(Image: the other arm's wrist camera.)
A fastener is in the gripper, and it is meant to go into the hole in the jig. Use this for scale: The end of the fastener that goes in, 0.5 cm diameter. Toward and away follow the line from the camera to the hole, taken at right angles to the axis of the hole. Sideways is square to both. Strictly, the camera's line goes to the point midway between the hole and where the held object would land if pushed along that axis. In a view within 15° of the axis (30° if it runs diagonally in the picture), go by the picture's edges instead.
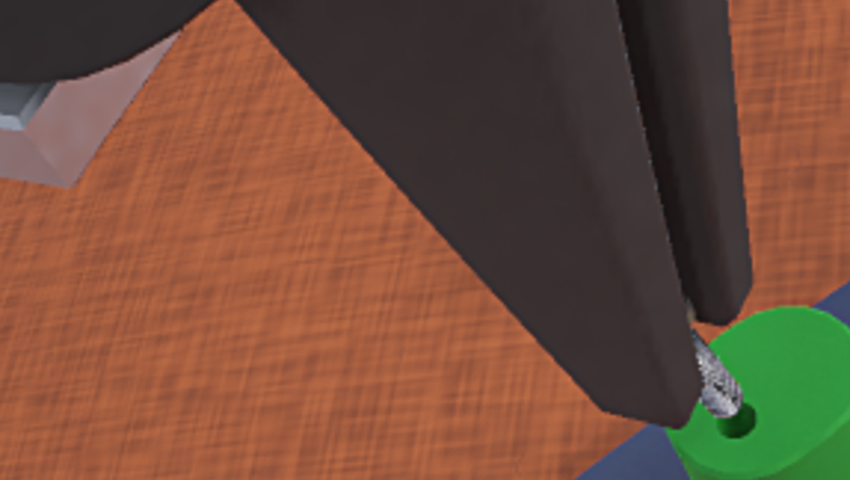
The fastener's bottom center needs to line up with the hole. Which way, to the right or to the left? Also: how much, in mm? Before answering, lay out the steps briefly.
Bottom at (725, 400), hole at (736, 420)
Gap along the axis ≈ 4.2 mm
Pushed straight in, it lands at (733, 417)
Its miss has a component of 2.1 px to the left
Scale that way ≈ 7.94 px/mm
Offset = 2.1 / 7.94 = 0.3 mm
Answer: Right, 0.3 mm

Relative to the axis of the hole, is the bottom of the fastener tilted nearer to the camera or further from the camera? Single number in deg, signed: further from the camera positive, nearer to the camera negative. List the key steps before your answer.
If it were straight, the fastener would be seen about 35° from end-on
It's seen about 27° from end-on
Its top leans 35 - 27 = 8° nearer to the camera, so its bottom points further from the camera
Answer: 8

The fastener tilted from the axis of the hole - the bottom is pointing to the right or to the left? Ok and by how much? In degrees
Right, 7°

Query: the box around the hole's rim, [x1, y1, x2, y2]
[716, 402, 757, 438]

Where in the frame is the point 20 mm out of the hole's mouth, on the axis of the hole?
(697, 331)

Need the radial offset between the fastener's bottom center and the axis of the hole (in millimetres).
0.7 mm

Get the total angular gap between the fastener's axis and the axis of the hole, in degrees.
11°
